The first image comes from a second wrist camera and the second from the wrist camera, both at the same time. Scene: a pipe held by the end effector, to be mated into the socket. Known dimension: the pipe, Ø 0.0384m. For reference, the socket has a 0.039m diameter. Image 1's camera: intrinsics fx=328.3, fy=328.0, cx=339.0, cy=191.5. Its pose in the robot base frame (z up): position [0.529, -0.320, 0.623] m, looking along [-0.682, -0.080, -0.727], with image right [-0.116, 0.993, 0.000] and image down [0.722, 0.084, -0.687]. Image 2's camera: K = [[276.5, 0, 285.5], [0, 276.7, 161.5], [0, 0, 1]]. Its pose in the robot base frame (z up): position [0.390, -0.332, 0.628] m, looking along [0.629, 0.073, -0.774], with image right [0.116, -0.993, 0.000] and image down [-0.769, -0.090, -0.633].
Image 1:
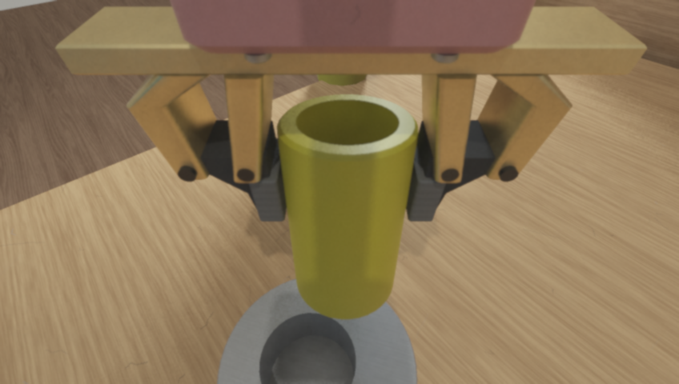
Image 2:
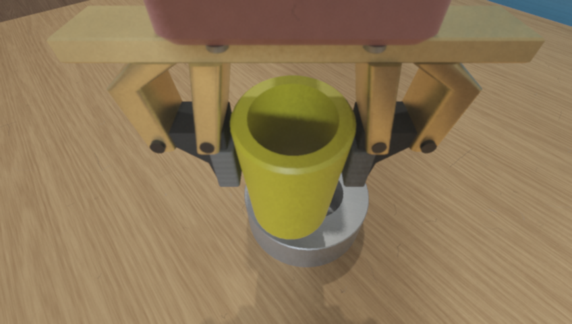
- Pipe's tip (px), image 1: [344, 275]
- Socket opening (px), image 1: [307, 360]
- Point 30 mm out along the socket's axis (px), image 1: [301, 332]
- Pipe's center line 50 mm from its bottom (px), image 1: [346, 170]
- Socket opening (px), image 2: [312, 190]
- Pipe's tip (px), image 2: [290, 201]
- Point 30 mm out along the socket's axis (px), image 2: [316, 160]
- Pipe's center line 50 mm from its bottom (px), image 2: [292, 147]
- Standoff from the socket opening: 25.7 mm
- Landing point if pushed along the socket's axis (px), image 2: [289, 224]
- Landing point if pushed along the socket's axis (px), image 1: [344, 303]
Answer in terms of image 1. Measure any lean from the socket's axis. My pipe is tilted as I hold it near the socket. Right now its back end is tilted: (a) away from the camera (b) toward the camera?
a
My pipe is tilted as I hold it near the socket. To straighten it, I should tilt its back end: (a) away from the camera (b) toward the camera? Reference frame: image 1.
b
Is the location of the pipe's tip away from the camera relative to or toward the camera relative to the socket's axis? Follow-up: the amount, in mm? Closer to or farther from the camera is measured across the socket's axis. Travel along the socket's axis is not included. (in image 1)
Away, 22.2 mm
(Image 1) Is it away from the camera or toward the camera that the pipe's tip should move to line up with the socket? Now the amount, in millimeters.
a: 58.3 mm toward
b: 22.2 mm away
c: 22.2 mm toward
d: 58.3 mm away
c
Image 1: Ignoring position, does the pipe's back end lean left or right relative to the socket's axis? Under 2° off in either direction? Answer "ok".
ok
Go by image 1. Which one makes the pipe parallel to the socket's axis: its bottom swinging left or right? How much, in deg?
Right, 1°
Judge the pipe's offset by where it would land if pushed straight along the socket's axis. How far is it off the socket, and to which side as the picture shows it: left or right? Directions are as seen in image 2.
12.1 mm to the left
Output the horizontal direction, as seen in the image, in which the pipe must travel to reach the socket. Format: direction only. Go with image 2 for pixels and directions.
right
